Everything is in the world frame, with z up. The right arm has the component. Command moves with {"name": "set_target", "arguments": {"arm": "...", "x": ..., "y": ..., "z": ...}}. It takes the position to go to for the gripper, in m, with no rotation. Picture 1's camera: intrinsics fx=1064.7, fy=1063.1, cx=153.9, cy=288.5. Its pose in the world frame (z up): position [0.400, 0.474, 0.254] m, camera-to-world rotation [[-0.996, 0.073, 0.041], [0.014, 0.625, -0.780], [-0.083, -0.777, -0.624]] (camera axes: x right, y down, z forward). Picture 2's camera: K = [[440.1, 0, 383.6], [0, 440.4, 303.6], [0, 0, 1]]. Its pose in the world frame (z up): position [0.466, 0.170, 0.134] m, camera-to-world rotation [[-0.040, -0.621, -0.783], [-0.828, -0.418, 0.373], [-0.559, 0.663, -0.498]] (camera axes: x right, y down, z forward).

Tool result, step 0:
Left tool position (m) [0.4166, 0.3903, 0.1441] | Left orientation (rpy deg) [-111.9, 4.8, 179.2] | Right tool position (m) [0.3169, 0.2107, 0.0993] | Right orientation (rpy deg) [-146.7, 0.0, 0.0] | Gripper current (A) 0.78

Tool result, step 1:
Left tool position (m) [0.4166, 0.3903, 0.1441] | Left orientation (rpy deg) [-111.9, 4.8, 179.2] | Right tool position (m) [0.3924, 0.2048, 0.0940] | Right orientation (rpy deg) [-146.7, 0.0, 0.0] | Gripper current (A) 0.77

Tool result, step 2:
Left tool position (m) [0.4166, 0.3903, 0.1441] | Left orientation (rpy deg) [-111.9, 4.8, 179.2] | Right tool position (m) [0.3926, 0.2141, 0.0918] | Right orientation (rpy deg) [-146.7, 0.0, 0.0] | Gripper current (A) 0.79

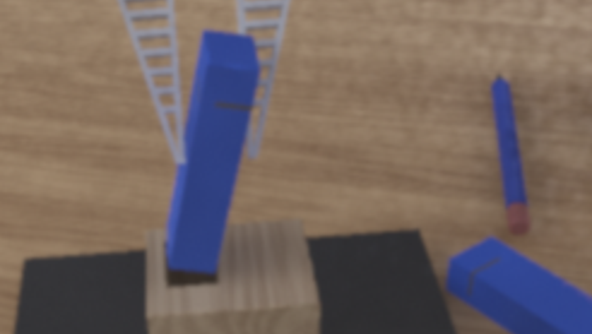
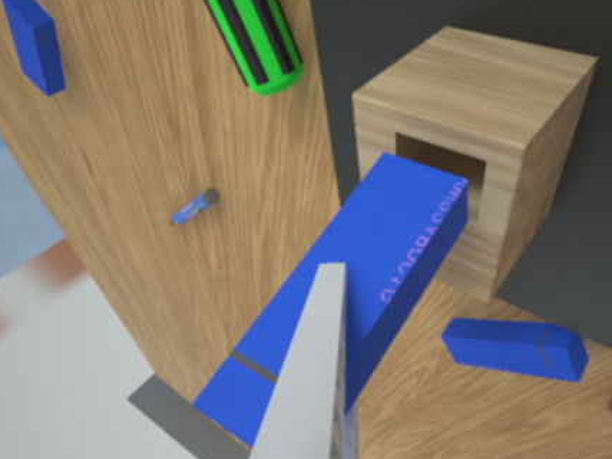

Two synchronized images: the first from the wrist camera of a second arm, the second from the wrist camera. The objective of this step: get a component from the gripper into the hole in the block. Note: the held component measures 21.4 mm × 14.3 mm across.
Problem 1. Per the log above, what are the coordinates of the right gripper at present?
[0.3926, 0.2141, 0.0918]
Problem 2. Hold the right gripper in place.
{"name": "set_target", "arguments": {"arm": "right", "x": 0.3926, "y": 0.2141, "z": 0.0918}}
